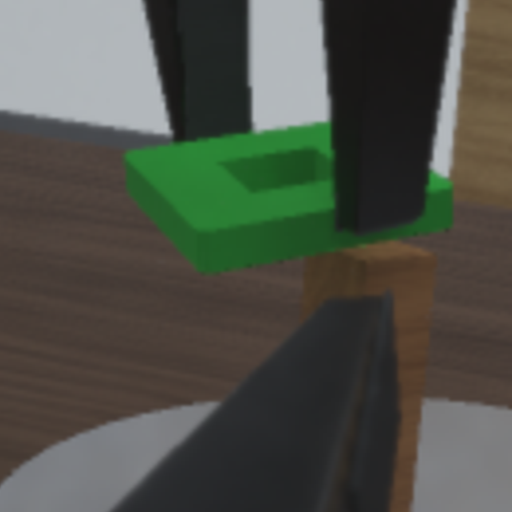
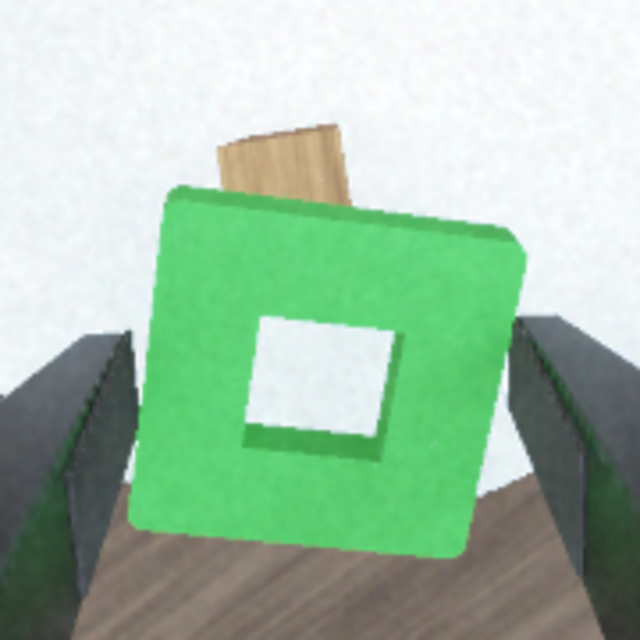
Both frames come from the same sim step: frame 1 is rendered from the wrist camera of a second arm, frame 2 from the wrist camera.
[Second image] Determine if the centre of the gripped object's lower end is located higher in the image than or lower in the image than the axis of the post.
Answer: lower
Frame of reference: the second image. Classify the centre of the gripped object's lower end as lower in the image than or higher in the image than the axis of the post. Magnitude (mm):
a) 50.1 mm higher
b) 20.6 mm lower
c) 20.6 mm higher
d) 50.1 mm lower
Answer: b
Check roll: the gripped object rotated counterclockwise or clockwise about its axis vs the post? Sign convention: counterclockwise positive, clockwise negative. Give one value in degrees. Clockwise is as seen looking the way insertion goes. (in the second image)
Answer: -17
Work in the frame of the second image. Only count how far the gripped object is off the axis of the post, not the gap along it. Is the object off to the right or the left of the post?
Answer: It's off to the right.
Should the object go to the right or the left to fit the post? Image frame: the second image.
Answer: It should go to the left.
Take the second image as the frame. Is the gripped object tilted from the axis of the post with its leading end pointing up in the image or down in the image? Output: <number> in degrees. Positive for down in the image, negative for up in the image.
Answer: -11
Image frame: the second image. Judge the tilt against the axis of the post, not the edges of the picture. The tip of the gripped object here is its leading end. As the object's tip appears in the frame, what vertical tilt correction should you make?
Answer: Tip tilted down
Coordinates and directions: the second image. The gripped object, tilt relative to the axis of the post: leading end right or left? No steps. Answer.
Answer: left
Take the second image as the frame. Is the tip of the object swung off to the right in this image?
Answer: No.
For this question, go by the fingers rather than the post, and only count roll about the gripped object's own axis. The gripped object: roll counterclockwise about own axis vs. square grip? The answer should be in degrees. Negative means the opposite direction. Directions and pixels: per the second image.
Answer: -11
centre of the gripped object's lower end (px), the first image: (286, 209)
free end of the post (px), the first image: (372, 247)
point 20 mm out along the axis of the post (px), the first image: (382, 137)
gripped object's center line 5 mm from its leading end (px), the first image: (284, 181)
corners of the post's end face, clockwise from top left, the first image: (306, 241), (376, 235), (437, 254), (367, 261)
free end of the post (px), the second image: (287, 200)
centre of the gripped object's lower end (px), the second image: (318, 367)
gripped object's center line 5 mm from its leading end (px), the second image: (321, 383)
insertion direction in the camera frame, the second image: [0.01, -0.15, 0.99]
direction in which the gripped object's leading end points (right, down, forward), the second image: [-0.07, -0.34, 0.94]
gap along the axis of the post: 8.4 mm
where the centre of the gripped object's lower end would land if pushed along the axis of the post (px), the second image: (319, 353)
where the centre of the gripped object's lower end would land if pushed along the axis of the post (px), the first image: (282, 257)
